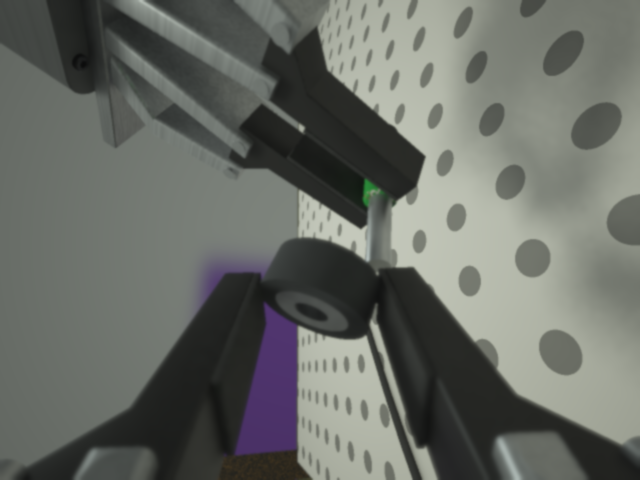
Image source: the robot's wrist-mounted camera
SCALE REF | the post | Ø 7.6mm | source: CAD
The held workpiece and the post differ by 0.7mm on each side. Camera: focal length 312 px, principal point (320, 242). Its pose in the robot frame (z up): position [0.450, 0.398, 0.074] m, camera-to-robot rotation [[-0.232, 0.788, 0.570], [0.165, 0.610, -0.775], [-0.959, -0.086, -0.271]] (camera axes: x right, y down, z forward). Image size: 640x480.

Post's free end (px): (377, 266)
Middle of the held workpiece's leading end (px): (328, 270)
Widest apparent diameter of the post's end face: 27 px
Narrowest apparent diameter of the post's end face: 13 px
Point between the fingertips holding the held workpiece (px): (320, 296)
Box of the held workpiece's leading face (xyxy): [279, 234, 381, 298]
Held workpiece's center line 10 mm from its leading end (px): (315, 302)
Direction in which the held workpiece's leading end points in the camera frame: [0.36, -0.77, 0.53]
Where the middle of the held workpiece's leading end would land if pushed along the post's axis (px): (331, 251)
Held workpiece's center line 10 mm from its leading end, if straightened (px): (323, 305)
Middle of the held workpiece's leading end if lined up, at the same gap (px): (376, 284)
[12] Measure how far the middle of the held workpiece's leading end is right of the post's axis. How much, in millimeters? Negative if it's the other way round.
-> -13
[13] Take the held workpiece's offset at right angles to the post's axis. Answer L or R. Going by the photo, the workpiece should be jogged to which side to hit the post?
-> R
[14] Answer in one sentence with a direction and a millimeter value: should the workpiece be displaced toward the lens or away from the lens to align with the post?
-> It should be displaced 6 mm away from the lens.
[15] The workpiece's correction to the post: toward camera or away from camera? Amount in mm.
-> Away from camera, 6 mm.
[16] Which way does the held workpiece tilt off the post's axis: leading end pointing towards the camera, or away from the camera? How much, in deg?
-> Away, 1.5°
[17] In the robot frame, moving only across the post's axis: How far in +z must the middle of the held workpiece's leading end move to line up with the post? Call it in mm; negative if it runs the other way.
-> -14
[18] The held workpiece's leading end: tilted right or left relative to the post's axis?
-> Right
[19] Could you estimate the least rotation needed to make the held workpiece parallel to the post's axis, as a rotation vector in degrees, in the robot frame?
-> [-12, 4, 3]
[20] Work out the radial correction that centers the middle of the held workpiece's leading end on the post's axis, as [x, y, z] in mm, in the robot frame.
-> [2.1, 2.4, -14.1]
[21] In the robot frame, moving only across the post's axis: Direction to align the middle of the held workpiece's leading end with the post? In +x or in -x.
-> +x
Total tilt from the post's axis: 13.1°
